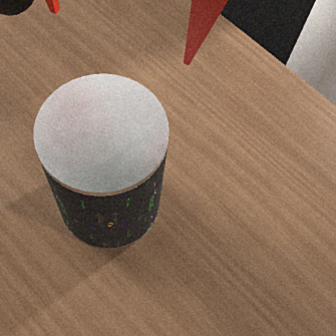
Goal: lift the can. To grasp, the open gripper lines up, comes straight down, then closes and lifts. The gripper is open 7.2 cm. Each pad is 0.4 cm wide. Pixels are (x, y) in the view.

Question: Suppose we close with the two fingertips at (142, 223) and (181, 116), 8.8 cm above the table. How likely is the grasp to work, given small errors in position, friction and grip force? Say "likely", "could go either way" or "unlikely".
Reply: unlikely
